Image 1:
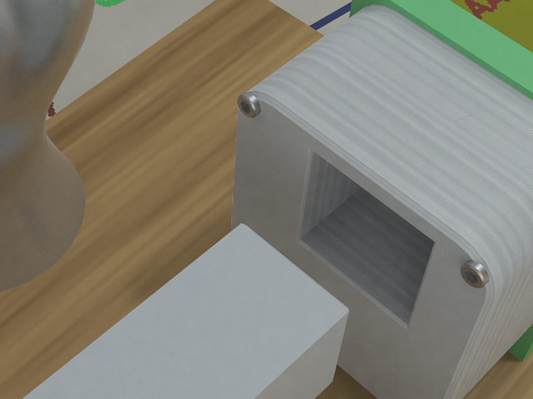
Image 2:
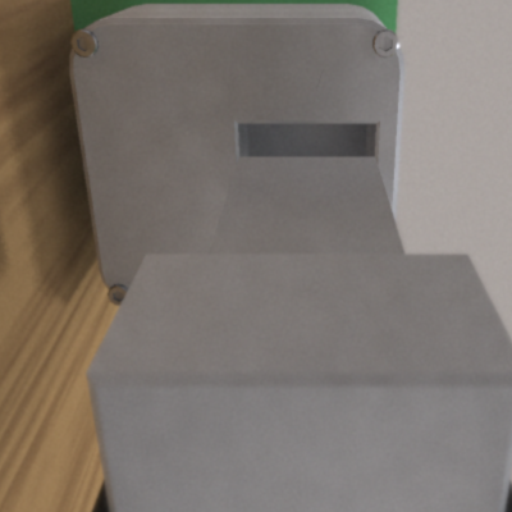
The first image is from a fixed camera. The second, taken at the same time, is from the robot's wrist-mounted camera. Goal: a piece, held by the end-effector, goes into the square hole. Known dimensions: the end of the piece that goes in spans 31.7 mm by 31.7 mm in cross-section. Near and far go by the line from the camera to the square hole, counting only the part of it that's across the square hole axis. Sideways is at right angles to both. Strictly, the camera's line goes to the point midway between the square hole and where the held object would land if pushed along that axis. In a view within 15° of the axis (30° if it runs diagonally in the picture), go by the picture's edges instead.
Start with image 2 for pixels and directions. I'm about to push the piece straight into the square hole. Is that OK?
Yes. It's lined up and straight, so slide it straight in.
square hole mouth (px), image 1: (359, 241)
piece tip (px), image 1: (290, 302)
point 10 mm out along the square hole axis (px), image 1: (331, 266)
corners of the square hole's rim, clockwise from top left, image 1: (310, 151), (432, 243), (405, 326), (297, 240)
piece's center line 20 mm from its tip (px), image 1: (228, 356)
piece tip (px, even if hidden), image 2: (307, 221)
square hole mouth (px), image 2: (307, 192)
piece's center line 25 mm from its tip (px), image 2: (307, 259)
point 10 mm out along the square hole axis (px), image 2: (307, 203)
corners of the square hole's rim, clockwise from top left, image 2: (237, 124), (376, 124), (370, 255), (243, 255)
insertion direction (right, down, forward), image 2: [0.00, -0.51, 0.86]
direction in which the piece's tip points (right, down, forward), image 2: [0.00, -0.51, 0.86]
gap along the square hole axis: 0.0243 m
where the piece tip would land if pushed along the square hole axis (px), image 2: (307, 192)
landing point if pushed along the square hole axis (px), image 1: (359, 241)
